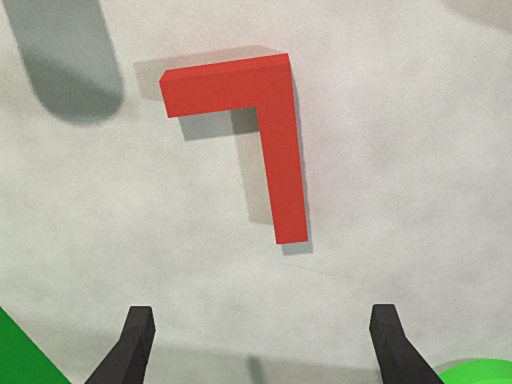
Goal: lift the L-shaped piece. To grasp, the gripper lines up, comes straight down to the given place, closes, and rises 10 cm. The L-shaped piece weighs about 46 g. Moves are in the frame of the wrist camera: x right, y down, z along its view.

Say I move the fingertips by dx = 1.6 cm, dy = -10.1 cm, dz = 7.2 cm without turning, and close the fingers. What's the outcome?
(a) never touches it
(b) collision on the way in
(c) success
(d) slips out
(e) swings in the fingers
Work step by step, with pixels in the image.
Open fingertips: (220, 68) and (365, 66)
Their height above the table: 0.9 cm
Way in: a finger hits the L-shaped piece at (205, 84).
Answer: b

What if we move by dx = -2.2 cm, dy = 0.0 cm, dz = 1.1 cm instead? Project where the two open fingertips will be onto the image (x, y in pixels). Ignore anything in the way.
(97, 309) and (298, 307)
